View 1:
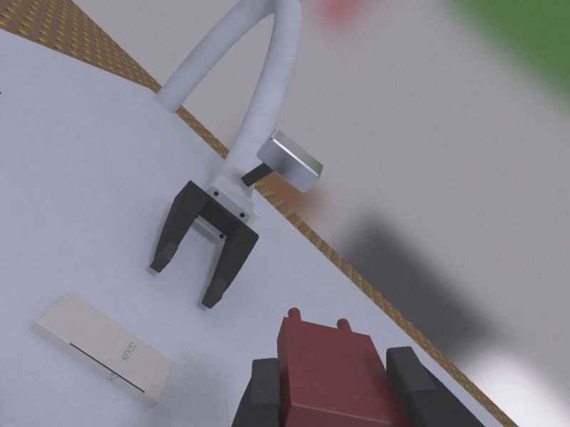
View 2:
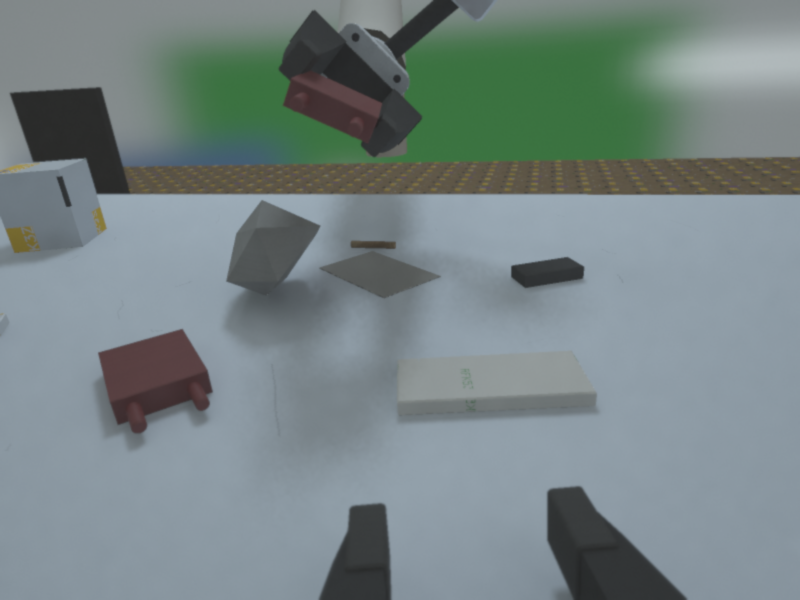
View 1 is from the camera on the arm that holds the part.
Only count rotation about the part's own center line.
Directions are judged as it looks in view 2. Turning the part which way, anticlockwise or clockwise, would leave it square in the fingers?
Clockwise
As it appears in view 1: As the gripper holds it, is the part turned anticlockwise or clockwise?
Clockwise
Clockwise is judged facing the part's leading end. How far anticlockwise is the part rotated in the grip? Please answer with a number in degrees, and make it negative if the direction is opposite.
19
